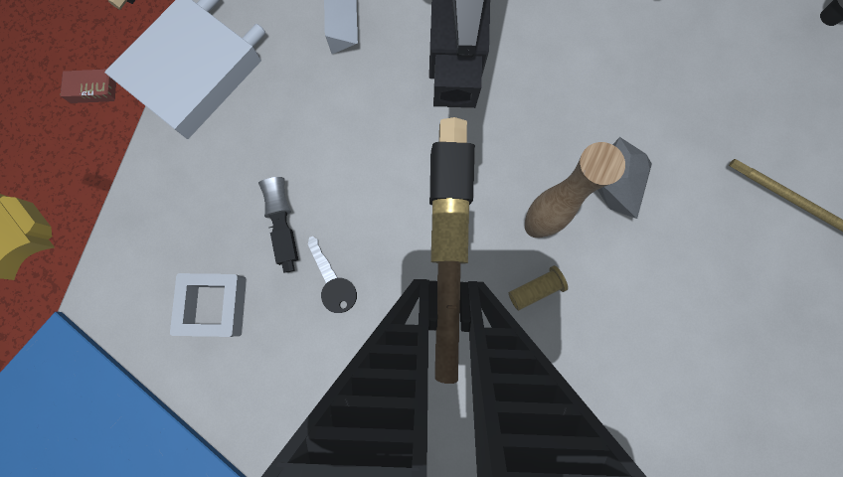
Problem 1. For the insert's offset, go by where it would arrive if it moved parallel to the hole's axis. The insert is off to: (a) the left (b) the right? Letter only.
a
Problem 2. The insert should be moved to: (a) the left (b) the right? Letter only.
b
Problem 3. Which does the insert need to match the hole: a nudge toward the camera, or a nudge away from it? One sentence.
It needs a nudge toward the camera.
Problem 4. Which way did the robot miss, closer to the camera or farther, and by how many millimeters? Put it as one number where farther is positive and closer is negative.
+3.5 mm
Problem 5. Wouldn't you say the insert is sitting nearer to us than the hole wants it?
No
